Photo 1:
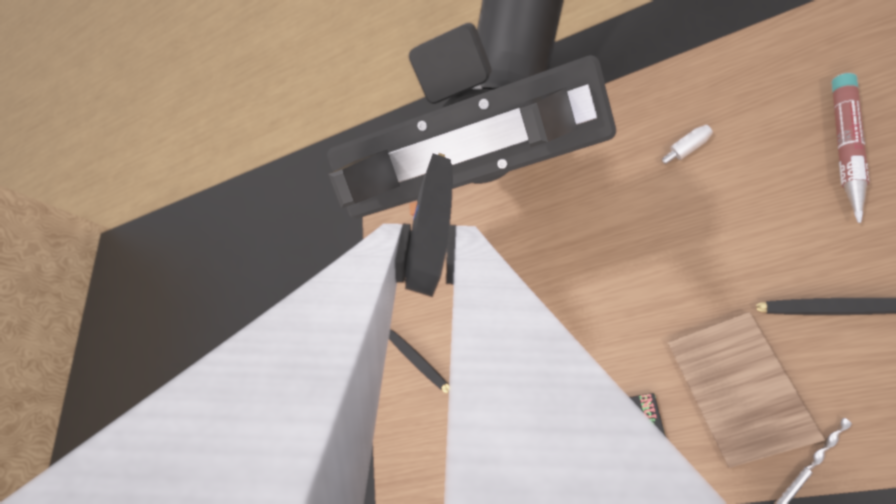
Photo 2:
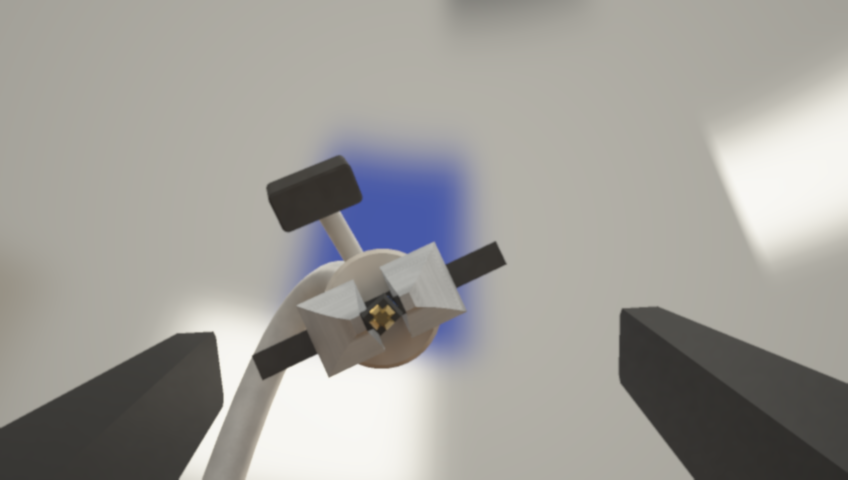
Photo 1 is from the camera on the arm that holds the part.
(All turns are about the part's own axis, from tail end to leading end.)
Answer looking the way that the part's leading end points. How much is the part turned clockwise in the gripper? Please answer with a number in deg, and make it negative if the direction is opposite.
18.5

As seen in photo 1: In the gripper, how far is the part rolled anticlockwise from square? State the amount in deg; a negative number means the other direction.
-18.5

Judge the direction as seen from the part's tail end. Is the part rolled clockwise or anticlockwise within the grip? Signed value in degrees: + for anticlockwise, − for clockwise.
-18.5

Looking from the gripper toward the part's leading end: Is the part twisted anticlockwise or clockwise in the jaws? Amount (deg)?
18.5° clockwise

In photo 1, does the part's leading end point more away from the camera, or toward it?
away
